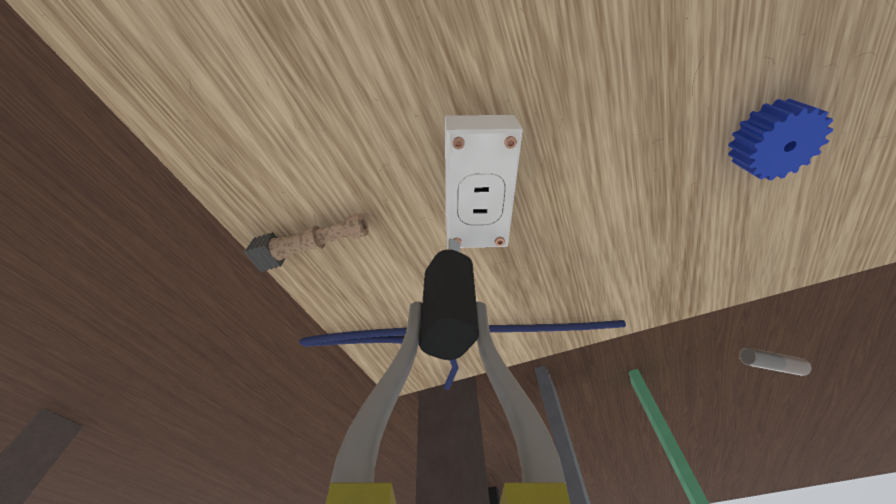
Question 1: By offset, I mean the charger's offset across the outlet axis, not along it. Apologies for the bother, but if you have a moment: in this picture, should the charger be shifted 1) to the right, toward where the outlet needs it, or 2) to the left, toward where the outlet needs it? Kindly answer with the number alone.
1
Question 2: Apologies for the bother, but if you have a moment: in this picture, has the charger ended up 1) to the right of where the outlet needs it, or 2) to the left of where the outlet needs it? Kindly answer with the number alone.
2
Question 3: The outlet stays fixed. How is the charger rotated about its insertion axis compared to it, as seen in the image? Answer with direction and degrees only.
clockwise 29 degrees
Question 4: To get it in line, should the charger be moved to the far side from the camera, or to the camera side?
To the camera side, 24.6 mm.
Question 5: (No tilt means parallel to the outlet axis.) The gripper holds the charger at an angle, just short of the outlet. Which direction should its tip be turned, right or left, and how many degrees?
Left, 2 degrees
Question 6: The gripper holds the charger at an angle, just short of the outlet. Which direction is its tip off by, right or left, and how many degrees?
Right, 2 degrees
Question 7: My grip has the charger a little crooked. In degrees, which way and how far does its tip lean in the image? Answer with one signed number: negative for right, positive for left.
-2°
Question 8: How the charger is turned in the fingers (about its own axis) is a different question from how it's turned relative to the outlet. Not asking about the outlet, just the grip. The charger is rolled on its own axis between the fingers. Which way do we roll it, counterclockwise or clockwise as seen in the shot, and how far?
Counterclockwise, 29°
